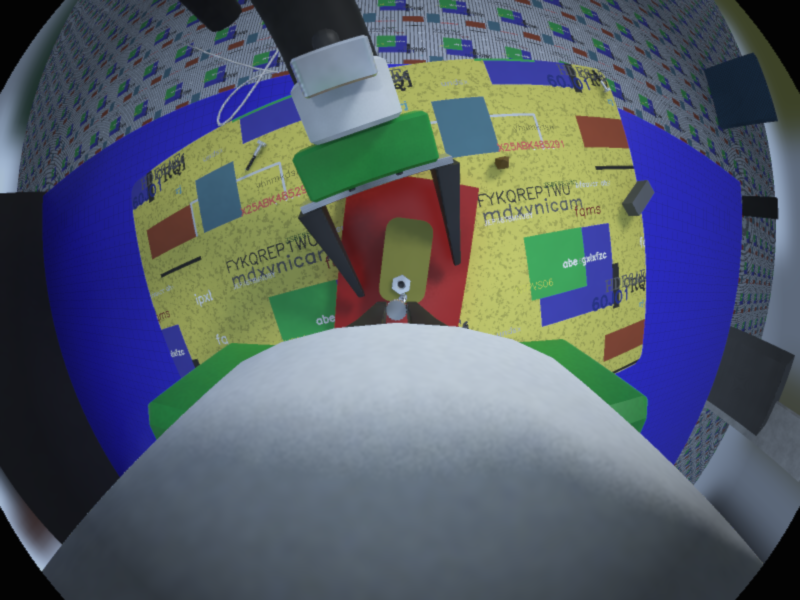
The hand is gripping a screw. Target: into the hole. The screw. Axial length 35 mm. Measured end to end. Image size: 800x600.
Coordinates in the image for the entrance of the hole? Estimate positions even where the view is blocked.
(401, 284)
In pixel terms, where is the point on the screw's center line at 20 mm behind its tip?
(399, 304)
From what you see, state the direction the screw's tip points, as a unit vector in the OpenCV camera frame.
[0.13, -0.24, 0.96]
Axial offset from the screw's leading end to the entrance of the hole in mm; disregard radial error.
Hard to tell when looking along the axis: probably 26 to 50 mm. A side view would settle it.
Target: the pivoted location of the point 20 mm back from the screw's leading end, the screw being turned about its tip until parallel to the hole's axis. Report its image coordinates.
(404, 303)
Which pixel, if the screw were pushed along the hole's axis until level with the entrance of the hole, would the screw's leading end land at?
(402, 285)
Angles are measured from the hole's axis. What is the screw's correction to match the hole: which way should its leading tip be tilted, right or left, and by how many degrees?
Left, 9 degrees
